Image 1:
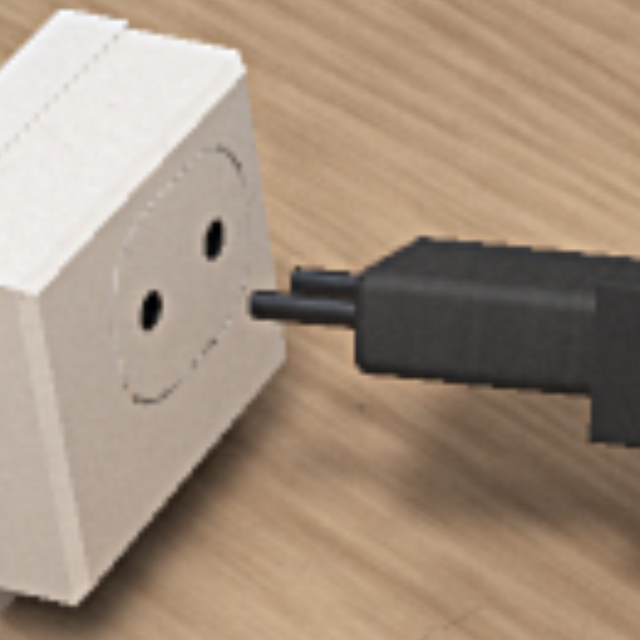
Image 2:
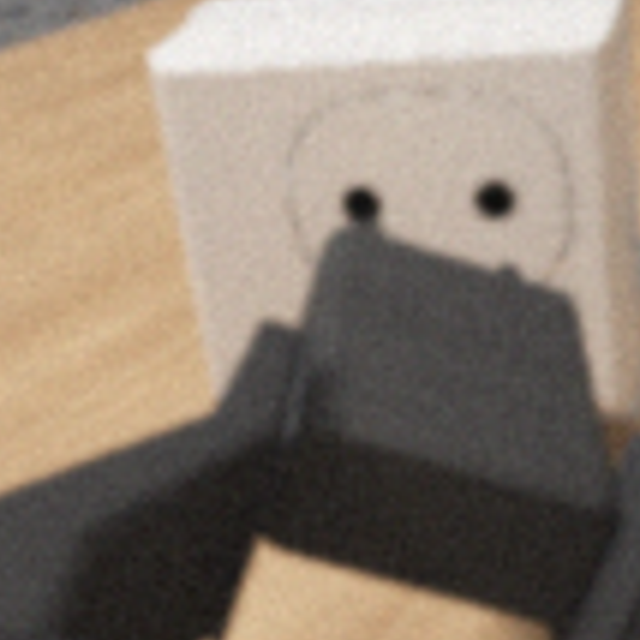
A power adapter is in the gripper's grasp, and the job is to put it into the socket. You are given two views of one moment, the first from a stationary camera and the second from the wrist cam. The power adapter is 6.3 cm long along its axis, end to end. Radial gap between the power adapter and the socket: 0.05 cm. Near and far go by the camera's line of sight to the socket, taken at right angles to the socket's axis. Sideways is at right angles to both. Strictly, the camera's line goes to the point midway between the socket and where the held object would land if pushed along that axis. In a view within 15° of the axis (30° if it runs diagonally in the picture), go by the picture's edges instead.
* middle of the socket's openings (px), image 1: [183, 275]
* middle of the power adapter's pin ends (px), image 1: [272, 292]
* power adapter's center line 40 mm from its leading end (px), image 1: [536, 318]
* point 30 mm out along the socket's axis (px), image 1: [366, 314]
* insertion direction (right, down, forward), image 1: [-0.94, -0.20, 0.28]
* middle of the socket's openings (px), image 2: [427, 203]
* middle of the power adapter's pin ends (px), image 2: [438, 255]
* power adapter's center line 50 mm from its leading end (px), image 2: [439, 453]
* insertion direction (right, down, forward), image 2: [0.18, -0.43, 0.89]
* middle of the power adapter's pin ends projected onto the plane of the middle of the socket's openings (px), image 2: [455, 219]
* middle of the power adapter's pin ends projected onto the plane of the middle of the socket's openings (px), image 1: [197, 276]
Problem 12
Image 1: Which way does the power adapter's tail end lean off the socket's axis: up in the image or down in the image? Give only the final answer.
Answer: up
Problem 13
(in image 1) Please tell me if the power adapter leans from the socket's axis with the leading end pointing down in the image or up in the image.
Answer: down
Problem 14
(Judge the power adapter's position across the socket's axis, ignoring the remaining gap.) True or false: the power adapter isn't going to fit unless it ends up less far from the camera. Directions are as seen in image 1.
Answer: True
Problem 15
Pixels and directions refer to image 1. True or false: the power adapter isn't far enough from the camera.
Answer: False
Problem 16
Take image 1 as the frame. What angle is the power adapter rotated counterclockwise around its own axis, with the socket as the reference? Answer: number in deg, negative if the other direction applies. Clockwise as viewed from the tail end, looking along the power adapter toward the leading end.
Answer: -25
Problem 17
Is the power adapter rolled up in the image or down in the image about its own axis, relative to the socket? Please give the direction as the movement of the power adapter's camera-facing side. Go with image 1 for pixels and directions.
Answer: up
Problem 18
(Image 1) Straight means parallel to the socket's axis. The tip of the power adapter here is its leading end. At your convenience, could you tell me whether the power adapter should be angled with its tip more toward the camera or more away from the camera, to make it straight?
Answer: Away
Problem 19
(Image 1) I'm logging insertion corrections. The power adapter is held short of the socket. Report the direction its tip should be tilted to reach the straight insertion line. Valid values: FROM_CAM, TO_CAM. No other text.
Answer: FROM_CAM
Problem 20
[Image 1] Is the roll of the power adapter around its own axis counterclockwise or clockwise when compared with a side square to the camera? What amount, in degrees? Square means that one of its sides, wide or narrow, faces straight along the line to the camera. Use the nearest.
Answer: counterclockwise, 12°
